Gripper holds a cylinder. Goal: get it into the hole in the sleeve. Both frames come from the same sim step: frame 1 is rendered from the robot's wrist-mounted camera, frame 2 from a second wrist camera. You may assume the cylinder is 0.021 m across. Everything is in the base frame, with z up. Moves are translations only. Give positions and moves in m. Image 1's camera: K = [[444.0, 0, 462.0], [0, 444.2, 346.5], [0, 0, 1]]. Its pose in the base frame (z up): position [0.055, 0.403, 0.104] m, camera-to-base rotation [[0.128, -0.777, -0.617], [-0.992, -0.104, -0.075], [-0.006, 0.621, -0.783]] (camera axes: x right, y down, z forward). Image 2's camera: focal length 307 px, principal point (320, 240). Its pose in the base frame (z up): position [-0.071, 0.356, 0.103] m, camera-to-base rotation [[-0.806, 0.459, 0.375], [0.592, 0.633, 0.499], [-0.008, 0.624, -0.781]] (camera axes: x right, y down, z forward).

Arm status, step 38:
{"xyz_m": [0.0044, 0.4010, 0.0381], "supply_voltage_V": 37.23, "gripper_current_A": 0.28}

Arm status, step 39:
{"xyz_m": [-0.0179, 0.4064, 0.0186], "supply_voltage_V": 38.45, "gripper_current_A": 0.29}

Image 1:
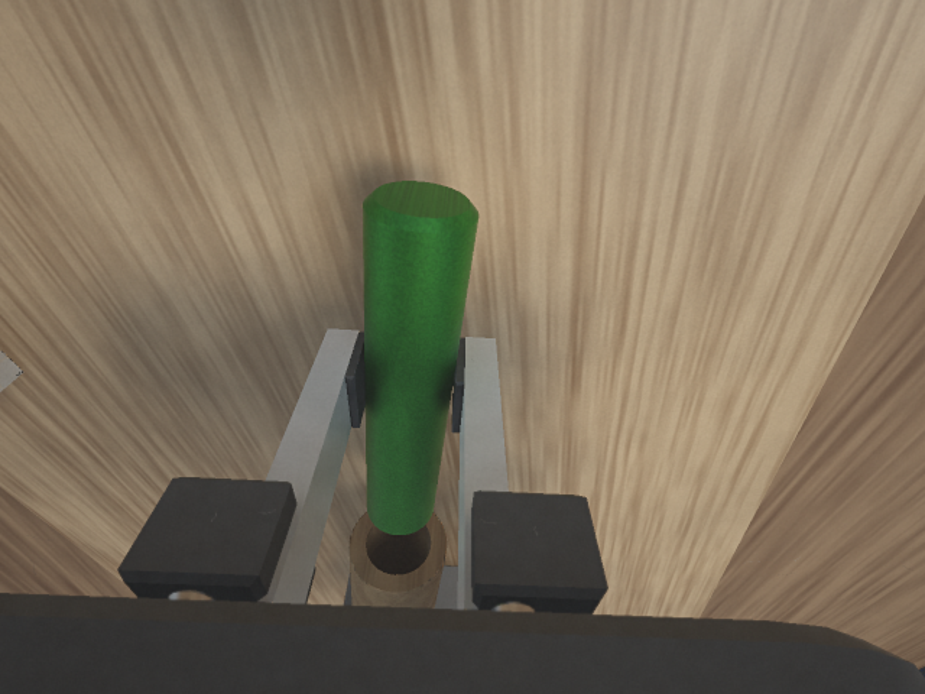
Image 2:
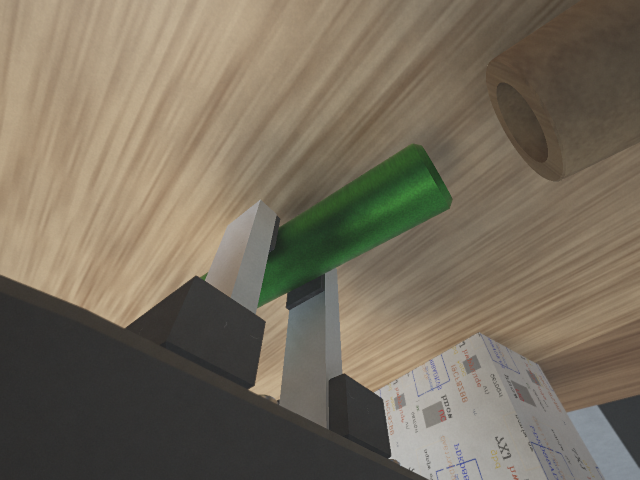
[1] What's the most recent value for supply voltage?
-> 38.45 V
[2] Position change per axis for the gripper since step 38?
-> [-0.0223, 0.0054, -0.0195]
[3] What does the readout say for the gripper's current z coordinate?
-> 0.0186 m
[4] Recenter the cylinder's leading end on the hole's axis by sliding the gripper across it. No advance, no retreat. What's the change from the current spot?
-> [0.0000, -0.0003, 0.0000]
